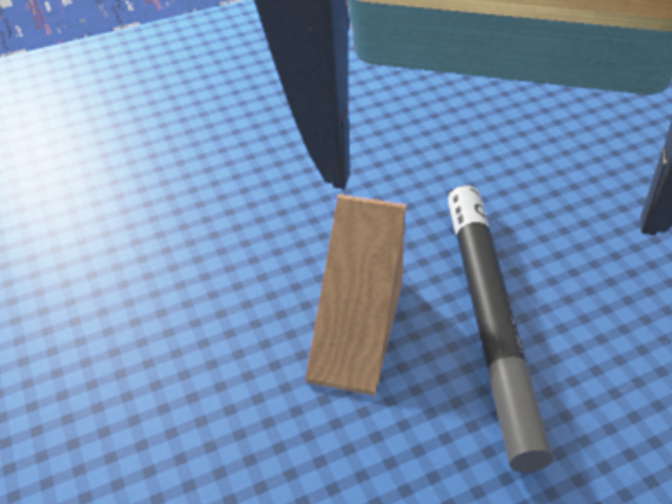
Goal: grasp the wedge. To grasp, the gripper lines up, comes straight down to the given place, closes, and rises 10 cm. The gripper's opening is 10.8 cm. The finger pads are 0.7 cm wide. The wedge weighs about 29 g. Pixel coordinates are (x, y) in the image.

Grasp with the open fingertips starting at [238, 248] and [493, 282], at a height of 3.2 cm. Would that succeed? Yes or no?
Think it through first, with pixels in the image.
Way in: clear.
The fingers overlap it by 0.6 cm from their tips.
Width at the pads: 2.8 cm
Once gripped, the pads press on it head-on.
Weight: about 29 g
Center of mass: [361, 288], 0.1 cm horizontally from the middle of where it's gripped
The pads can hold that.
Answer: Yes
